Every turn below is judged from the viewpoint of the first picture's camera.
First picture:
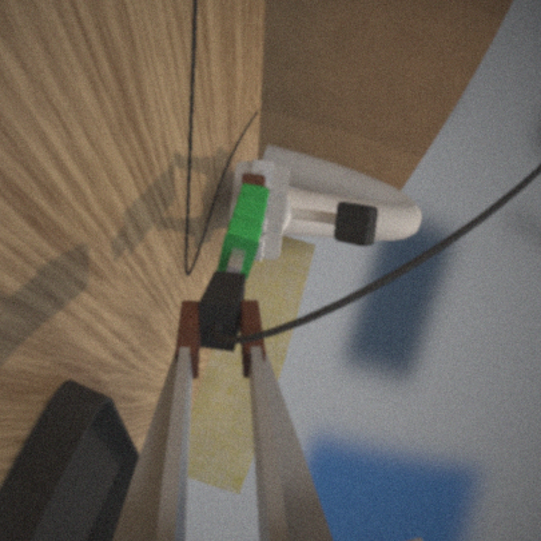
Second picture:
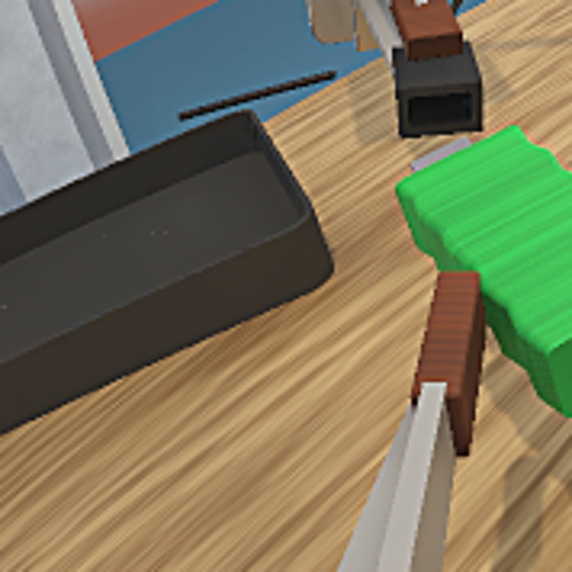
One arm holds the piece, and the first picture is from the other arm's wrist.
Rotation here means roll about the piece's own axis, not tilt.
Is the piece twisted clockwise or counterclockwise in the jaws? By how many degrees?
Clockwise, 10.6 degrees
